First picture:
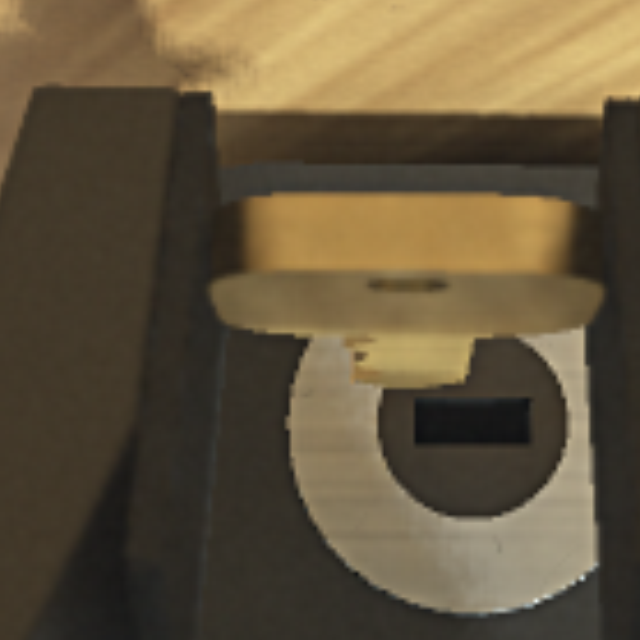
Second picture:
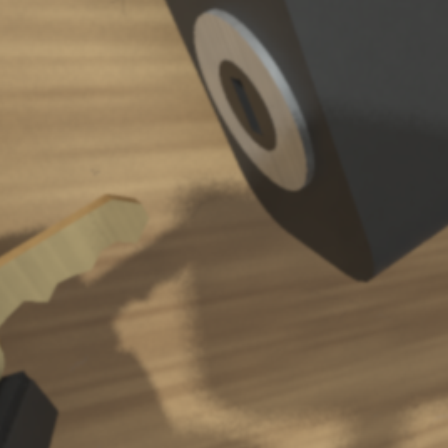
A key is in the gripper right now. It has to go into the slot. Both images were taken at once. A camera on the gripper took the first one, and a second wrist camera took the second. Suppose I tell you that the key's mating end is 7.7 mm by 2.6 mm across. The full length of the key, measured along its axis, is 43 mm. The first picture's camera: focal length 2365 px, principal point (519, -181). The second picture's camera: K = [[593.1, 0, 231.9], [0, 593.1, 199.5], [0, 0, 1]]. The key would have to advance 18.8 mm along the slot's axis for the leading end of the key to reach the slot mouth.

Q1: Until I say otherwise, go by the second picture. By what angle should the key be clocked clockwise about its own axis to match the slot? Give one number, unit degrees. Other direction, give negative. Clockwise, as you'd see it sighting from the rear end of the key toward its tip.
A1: 0.0
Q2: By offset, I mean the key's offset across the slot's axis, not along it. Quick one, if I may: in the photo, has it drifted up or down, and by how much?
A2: Down, 4.5 mm
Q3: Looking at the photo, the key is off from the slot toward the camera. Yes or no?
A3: No
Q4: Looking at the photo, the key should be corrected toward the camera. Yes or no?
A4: Yes
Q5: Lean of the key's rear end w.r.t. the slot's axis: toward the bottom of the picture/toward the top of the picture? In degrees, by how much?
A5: down, 0.9°
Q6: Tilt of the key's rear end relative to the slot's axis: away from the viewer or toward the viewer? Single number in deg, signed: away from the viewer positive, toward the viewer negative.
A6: -2.7
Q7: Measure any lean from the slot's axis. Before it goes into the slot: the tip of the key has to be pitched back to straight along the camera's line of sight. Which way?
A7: Toward the lens
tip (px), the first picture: (403, 367)
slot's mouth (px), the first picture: (472, 421)
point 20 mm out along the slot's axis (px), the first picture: (482, 366)
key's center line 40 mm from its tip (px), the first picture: (408, 245)
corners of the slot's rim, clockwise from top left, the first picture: (414, 397), (531, 398), (532, 445), (413, 445)
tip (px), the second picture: (142, 208)
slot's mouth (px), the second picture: (247, 106)
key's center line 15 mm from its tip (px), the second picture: (40, 271)
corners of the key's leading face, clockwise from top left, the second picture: (135, 198), (141, 204), (149, 218), (142, 212)
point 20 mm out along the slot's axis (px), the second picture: (116, 182)
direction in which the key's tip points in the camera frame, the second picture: [0.81, -0.52, 0.26]
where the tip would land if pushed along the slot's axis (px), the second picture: (259, 137)
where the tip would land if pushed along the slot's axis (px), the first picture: (402, 419)
